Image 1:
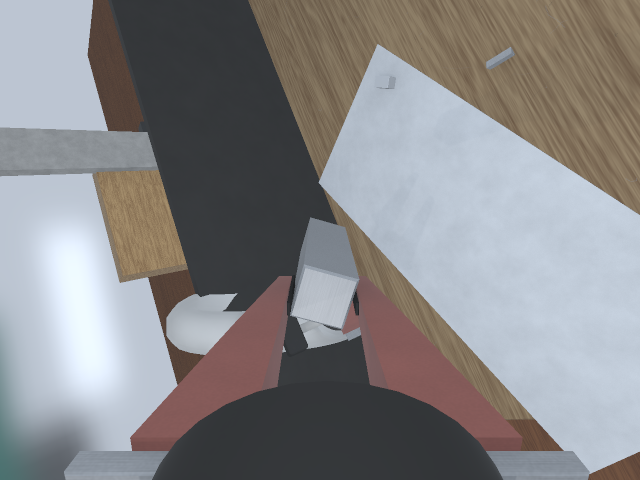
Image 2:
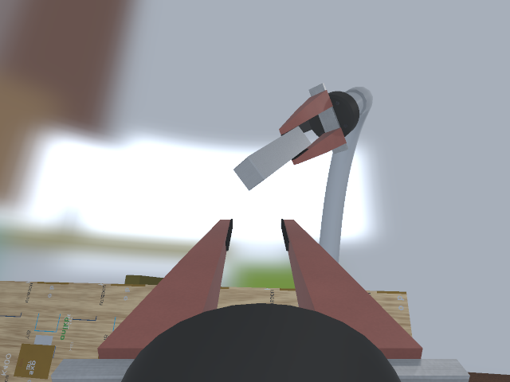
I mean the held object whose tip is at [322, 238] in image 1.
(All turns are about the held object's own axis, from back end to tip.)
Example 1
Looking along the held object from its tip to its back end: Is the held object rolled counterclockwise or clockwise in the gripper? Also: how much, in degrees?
Counterclockwise, 16°

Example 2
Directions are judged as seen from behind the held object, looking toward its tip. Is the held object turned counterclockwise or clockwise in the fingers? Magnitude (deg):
Clockwise, 16°

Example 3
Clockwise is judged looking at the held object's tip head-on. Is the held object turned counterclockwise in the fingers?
Yes
